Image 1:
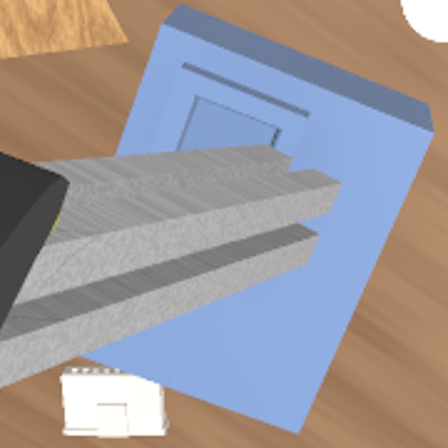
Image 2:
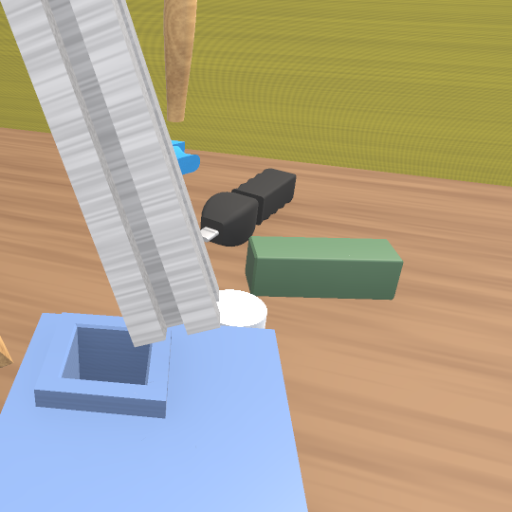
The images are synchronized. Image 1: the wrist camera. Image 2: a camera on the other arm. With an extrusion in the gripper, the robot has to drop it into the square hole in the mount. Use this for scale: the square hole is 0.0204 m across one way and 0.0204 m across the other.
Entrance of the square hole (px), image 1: (221, 153)
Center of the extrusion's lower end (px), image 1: (286, 203)
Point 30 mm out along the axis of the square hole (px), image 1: (203, 196)
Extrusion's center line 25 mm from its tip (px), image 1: (243, 213)
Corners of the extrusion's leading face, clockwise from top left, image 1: (264, 144), (342, 182), (307, 263), (231, 224)
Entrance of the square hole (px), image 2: (108, 352)
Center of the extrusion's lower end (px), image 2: (178, 316)
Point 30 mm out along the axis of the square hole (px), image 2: (106, 250)
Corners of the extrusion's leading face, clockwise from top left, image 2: (143, 306), (219, 287), (220, 327), (134, 347)
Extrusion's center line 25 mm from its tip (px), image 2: (145, 221)
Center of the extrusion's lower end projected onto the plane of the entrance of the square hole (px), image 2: (176, 360)
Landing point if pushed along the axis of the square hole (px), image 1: (290, 184)
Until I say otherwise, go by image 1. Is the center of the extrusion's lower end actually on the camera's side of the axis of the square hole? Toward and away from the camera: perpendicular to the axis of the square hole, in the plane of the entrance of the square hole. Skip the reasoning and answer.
No
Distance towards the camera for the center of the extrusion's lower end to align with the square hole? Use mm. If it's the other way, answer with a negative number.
+2.3
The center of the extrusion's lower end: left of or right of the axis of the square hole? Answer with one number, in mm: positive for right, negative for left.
+17.2
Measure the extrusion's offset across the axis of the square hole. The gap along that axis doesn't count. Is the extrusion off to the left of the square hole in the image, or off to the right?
It's off to the right.
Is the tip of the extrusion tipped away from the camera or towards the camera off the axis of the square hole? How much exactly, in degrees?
9° away
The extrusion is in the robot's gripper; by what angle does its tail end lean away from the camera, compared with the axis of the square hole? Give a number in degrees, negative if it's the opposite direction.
-9
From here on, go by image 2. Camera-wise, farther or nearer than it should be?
Nearer
